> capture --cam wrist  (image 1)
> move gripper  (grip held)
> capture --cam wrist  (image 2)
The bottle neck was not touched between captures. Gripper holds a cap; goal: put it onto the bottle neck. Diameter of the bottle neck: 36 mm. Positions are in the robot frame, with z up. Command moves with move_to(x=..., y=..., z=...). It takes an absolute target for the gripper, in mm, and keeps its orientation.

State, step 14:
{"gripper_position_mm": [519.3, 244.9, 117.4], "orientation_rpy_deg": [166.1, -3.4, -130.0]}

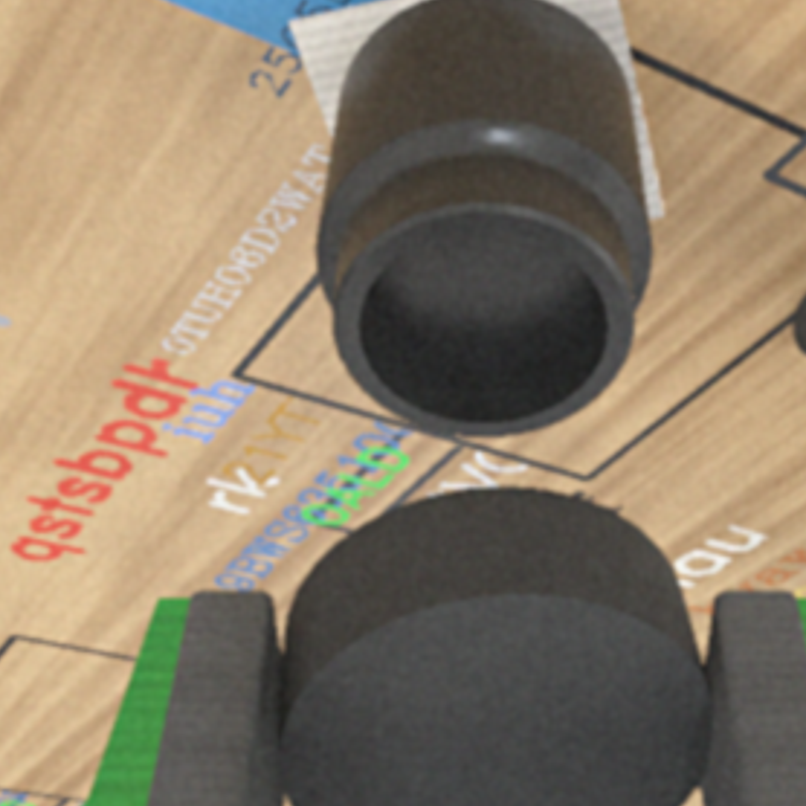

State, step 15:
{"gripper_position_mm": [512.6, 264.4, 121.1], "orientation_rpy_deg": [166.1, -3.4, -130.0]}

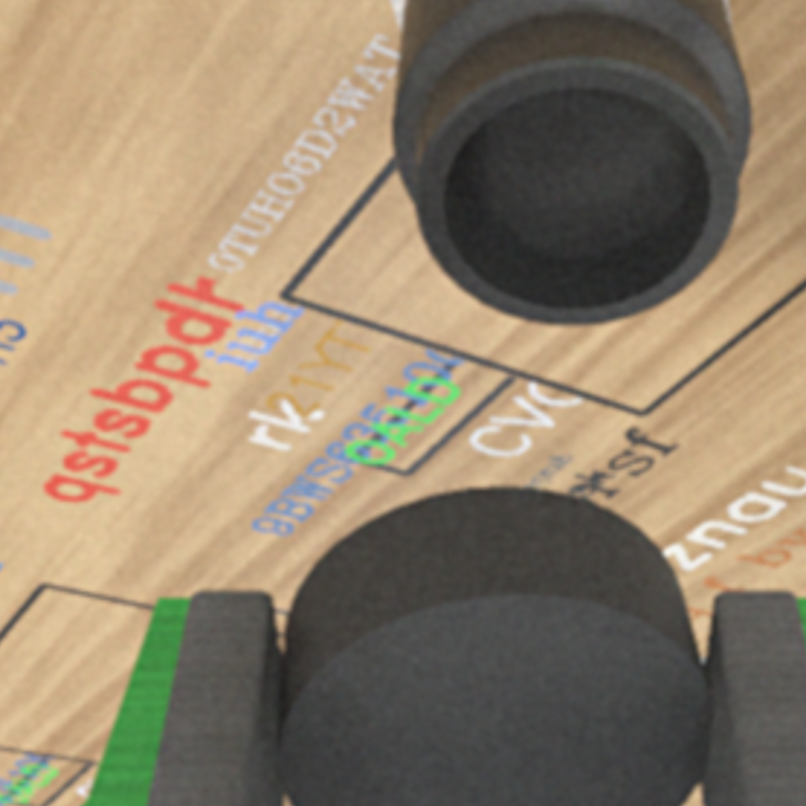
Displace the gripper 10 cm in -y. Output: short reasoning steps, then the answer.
Now at [512.6, 264.4, 121.1]
Move by [0.0, -100.0, 0.0]
x: 512.6 + 0.0 = 512.6
y: 264.4 - 100.0 = 164.4
z: 121.1 + 0.0 = 121.1
Answer: move_to(x=512.6, y=164.4, z=121.1)
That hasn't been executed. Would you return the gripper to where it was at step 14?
move_to(x=519.3, y=244.9, z=117.4)
